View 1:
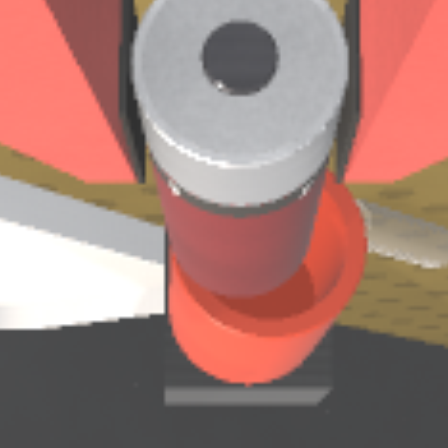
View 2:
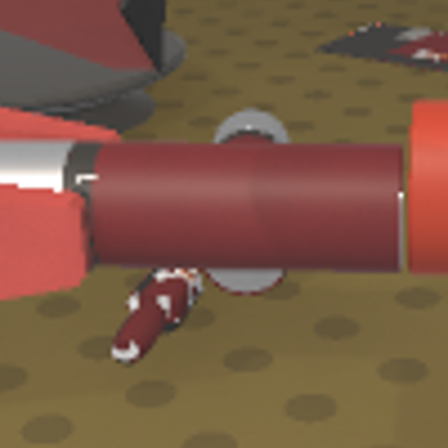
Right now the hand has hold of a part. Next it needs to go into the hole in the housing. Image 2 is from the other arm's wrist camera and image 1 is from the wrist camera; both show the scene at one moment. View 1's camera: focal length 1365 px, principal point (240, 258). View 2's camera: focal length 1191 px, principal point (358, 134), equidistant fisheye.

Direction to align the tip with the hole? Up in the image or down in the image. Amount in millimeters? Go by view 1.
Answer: down, 2 mm
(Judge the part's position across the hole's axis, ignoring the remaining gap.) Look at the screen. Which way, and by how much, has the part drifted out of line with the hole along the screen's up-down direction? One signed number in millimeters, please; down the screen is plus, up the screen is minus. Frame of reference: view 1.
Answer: -2 mm
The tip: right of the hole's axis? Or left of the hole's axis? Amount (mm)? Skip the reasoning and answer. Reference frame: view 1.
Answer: left, 4 mm
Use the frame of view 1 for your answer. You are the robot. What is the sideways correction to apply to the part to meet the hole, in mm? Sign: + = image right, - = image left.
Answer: +4 mm
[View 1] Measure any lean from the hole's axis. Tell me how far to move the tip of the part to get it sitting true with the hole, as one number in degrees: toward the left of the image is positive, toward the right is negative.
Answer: 3.2°
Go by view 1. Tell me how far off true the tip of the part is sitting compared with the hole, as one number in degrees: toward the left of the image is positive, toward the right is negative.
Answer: -3.2°
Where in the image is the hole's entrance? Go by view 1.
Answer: (269, 242)
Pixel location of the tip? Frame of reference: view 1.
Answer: (240, 227)
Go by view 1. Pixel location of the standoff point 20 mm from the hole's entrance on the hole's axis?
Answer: (281, 208)
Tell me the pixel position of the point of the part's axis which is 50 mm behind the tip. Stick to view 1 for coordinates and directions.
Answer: (240, 123)
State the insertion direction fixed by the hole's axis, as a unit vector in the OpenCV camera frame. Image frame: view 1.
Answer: [-0.06, 0.21, 0.98]
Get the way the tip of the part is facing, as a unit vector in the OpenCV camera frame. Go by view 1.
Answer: [0.00, 0.21, 0.98]
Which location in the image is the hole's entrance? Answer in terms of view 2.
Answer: (412, 187)
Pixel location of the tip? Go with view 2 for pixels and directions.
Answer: (402, 208)
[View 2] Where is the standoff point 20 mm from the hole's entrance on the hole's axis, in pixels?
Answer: (292, 184)
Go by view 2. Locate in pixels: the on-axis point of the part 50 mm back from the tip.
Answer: (102, 204)
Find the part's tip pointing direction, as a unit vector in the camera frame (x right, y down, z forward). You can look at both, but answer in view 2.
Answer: [1.00, 0.01, -0.03]
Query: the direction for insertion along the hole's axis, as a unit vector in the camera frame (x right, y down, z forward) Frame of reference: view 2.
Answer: [1.00, 0.02, -0.09]
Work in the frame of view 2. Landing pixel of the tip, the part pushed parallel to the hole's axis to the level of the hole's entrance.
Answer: (410, 208)
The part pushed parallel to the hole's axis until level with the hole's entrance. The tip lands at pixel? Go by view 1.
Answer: (239, 229)
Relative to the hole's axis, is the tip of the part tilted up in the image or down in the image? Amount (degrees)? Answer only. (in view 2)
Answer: up, 1.0°
